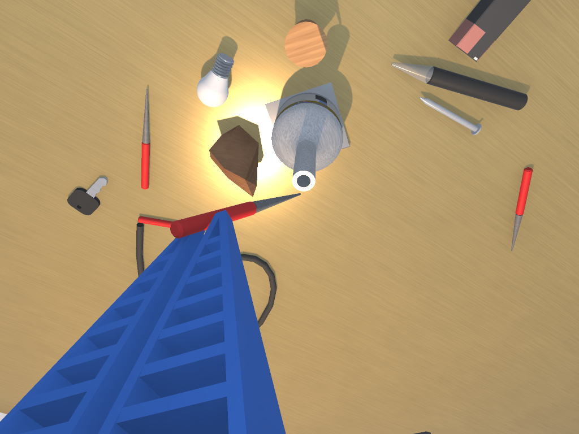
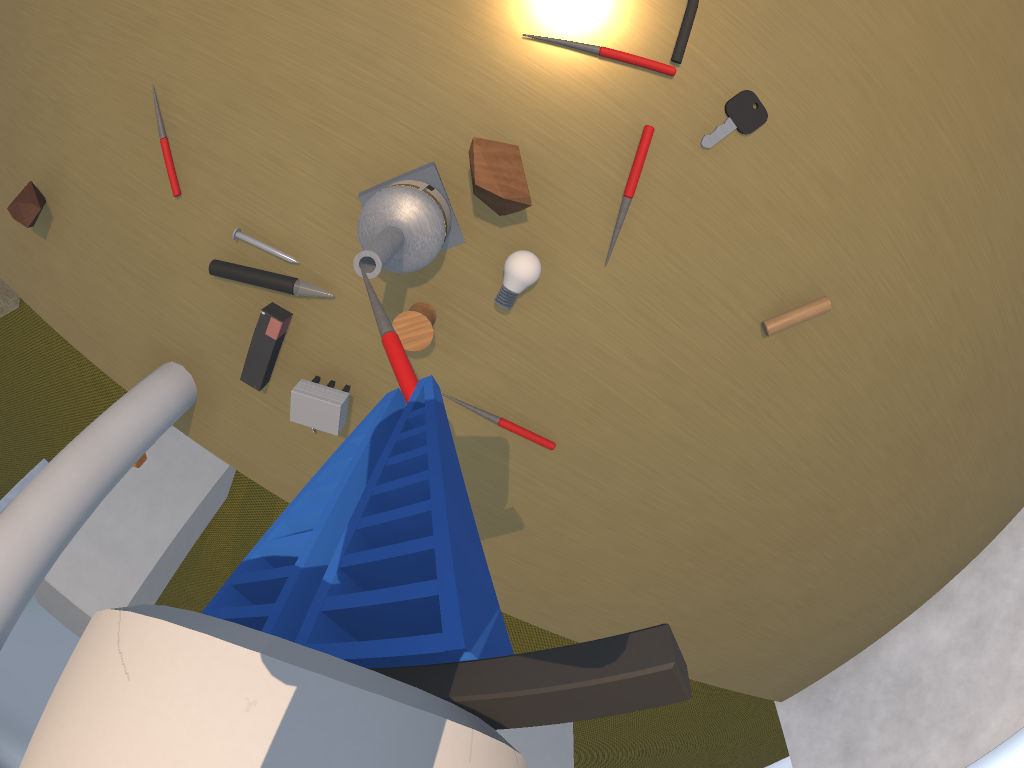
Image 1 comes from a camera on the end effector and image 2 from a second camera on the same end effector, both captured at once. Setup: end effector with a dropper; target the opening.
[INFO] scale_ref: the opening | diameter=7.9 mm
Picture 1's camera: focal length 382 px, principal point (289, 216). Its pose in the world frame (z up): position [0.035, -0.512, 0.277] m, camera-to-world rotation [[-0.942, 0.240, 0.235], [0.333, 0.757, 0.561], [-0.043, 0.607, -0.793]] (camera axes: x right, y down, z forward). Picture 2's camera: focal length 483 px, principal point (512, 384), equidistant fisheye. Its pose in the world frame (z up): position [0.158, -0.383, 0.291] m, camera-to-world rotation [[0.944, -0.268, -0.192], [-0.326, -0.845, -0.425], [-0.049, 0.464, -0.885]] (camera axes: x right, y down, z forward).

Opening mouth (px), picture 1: (303, 181)
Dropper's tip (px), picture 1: (299, 194)
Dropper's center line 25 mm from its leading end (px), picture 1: (275, 201)
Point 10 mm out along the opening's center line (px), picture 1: (302, 189)
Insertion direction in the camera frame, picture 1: [0.07, -0.55, 0.83]
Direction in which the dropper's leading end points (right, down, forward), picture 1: [0.51, -0.19, 0.84]
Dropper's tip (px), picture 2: (362, 269)
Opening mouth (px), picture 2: (367, 264)
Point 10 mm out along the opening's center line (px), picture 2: (360, 272)
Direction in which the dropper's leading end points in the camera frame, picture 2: [-0.43, -0.70, 0.56]
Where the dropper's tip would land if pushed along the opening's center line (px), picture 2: (370, 260)
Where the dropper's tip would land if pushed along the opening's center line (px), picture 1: (300, 183)
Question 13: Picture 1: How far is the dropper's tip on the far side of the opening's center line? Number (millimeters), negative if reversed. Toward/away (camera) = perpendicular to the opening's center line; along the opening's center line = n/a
1.9
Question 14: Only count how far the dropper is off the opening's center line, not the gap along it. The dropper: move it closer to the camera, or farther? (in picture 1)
Closer
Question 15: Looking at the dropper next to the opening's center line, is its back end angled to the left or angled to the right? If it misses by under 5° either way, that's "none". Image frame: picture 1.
Left
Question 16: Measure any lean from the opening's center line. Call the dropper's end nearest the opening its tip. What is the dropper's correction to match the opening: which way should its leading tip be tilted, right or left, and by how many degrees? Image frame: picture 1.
Left, 28 degrees
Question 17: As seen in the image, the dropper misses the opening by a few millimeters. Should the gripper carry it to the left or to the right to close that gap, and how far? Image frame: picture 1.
To the right, 1.4 mm
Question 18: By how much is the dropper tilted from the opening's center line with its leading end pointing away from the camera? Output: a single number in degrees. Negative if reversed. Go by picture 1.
18
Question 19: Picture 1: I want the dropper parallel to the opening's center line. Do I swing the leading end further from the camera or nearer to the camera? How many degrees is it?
18° nearer
